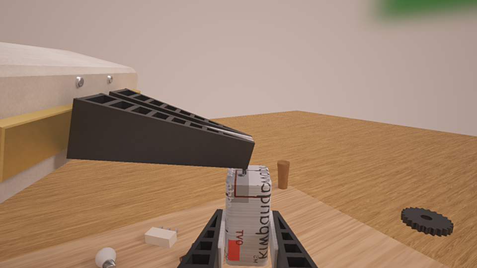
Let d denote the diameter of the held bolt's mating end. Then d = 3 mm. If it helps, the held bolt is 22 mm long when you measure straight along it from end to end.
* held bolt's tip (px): [244, 174]
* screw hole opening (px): [241, 175]
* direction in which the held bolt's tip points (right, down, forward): [-0.01, 0.97, 0.23]
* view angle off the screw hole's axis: 68 degrees
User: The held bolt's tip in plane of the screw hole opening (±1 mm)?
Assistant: yes
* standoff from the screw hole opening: 0.1 mm
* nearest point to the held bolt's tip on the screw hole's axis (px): [241, 174]
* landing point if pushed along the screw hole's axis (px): [244, 174]
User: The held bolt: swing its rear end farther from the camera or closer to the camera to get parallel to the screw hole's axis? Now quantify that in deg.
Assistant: Unclear from this view: probably between 18 degrees closer and 34 degrees farther. I'd look again from closer, or from another side.
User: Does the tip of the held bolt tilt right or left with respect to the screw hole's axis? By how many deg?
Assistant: Unclear from this view: probably between 10 degrees left and 42 degrees right. I'd look again from closer, or from another side.
